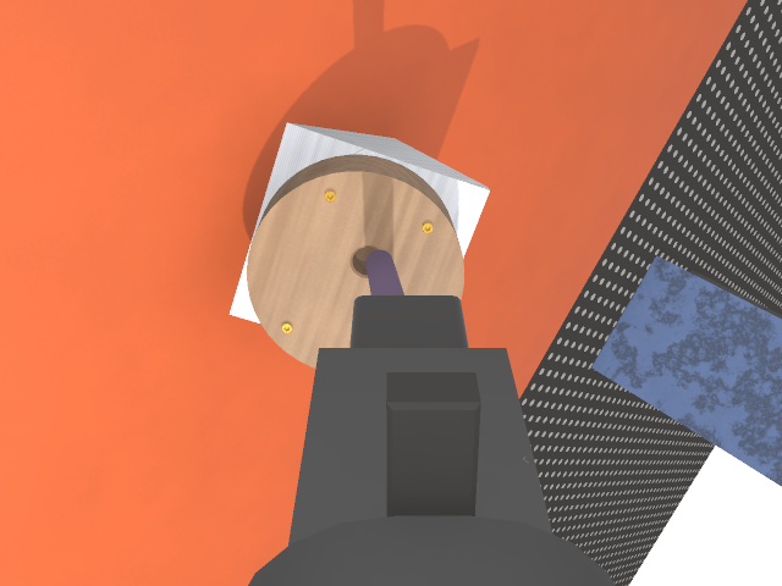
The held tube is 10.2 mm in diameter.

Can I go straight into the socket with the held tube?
Not yet. Swing the held tube's back end 2.4° left and 6.2° away from the camera, pivoting on its tip. Shift the held tube 4.5 mm left. Then slide it straight in.
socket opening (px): [367, 261]
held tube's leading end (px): [379, 263]
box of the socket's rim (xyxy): [352, 247, 382, 275]
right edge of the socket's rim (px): [382, 261]
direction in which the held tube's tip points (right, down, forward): [-0.07, -0.25, 0.96]
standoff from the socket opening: 1.8 mm
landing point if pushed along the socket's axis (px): [379, 261]
